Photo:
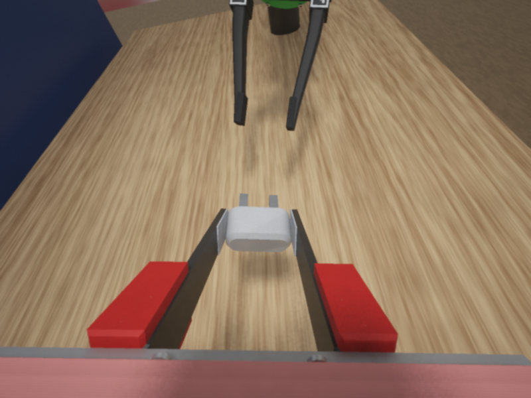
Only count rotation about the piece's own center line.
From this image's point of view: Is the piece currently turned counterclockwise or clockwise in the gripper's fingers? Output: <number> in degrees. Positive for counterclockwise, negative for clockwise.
-5.3
